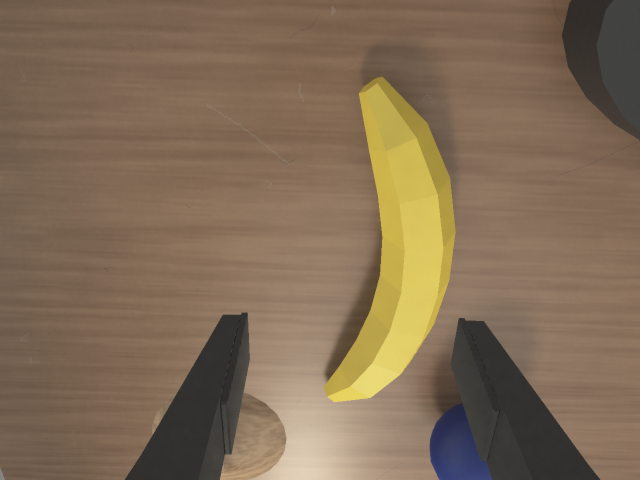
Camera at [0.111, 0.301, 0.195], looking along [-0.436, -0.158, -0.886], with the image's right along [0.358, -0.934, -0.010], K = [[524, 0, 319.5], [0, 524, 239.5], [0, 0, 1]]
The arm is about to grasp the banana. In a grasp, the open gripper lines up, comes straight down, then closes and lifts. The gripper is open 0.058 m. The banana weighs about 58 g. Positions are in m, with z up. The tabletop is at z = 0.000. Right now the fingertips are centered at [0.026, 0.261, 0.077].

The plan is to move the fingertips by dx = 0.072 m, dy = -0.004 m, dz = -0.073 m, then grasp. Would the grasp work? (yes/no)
no

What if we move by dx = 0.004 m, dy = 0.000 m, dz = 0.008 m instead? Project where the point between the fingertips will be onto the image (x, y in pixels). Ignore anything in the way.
[358, 345]

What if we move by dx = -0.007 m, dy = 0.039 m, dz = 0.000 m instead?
[210, 315]

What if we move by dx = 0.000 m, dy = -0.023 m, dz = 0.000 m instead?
[426, 362]

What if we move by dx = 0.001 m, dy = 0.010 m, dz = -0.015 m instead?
[320, 293]

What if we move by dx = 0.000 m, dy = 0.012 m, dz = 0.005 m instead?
[312, 336]

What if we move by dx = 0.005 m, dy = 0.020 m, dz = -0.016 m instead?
[294, 272]

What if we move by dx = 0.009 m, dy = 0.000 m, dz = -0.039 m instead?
[357, 245]

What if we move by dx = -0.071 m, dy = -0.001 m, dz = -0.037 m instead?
[282, 412]
